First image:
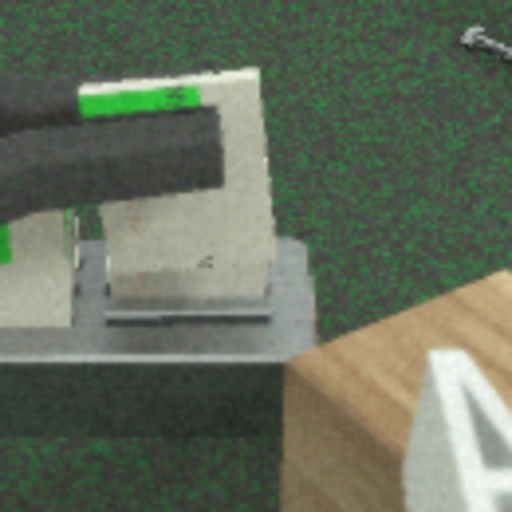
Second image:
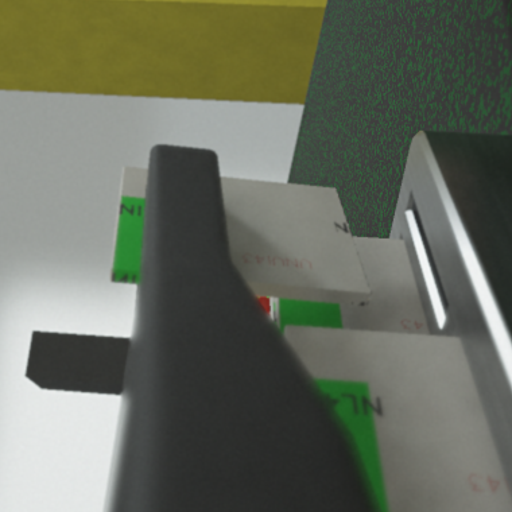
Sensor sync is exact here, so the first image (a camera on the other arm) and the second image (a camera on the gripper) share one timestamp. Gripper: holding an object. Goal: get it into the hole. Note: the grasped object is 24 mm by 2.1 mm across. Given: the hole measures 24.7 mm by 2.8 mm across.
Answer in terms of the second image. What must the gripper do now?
Swing the object's tail end 2° toward the bottom of the picture and 8° further from the camera, pivoting on its leading end. Shift the object 1 mm toward the bottom of the picture and 1 mm nearer to the camera. Then guide it straight in.
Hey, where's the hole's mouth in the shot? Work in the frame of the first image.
[187, 318]
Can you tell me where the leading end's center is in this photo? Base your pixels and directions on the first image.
[194, 264]
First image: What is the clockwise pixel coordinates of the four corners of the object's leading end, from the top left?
[113, 266], [276, 253], [276, 262], [112, 275]
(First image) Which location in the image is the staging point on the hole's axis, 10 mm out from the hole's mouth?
[186, 262]
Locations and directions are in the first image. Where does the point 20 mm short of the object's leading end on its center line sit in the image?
[178, 153]
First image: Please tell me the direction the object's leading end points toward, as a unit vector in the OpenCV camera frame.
[0.14, 0.74, 0.66]
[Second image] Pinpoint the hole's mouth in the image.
[424, 252]
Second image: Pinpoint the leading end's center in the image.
[350, 241]
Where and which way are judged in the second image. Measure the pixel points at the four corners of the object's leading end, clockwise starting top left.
[336, 188], [372, 293], [367, 306], [333, 200]
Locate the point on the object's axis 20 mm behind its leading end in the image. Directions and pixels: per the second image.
[205, 227]
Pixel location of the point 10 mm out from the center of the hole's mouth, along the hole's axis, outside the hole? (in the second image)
[349, 247]
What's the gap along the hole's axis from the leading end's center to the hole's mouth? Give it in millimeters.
10 mm
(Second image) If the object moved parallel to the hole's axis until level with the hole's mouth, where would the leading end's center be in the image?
[423, 246]
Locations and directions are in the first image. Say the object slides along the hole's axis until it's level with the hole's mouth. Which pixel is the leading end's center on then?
[194, 318]
